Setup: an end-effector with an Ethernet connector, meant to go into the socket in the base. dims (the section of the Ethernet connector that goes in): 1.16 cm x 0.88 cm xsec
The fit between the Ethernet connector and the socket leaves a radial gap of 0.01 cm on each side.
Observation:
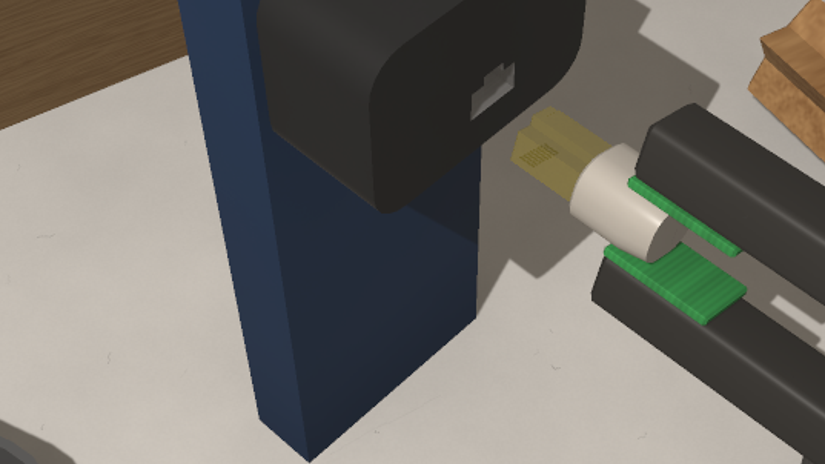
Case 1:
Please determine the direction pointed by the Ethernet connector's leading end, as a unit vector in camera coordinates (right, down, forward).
[-0.73, -0.57, 0.38]
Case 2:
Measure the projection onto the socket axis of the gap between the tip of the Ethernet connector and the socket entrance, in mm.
13.1
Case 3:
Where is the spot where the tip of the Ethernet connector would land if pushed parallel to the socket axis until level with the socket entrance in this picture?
x=480, y=97
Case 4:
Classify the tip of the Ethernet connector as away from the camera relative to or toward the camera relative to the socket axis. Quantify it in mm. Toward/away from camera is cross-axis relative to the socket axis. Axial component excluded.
2.6 mm toward
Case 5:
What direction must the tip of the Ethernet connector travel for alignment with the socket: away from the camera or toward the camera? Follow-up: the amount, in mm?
2.6 mm away
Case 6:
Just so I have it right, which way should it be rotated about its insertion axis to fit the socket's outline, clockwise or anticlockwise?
Anticlockwise
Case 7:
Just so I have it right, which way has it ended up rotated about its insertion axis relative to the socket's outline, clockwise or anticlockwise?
Clockwise
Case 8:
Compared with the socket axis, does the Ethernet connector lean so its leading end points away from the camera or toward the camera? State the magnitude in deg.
0.0 degrees
